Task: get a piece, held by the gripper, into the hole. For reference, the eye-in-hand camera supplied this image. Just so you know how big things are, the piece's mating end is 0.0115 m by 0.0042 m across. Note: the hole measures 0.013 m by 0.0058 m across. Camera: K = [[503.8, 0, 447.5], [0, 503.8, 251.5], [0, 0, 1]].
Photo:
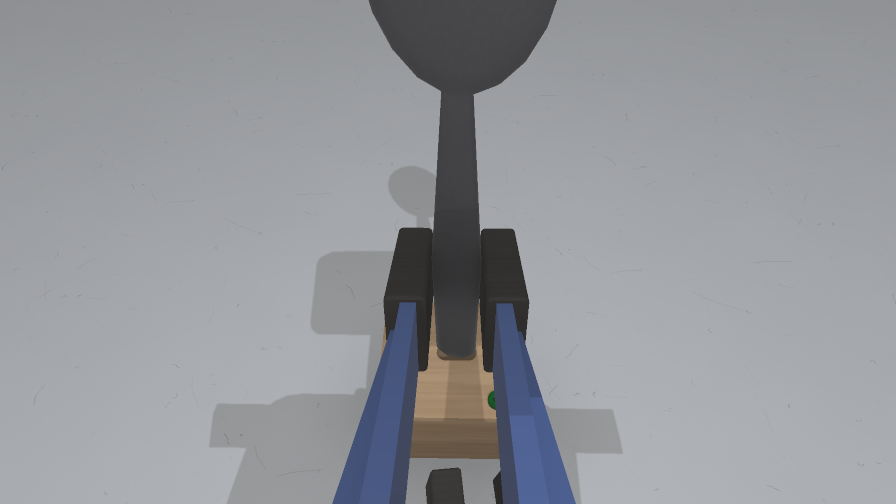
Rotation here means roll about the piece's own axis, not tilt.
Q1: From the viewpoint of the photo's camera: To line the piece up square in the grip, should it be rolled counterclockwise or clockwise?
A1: Counterclockwise

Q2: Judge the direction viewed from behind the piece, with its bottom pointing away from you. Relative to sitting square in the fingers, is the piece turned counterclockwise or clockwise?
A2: Clockwise
